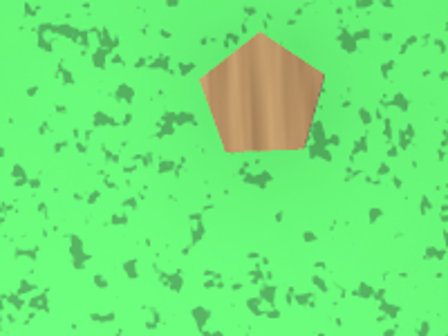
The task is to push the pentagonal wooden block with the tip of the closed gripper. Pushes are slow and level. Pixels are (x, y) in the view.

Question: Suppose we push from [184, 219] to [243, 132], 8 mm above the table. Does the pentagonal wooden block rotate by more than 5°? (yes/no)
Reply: no
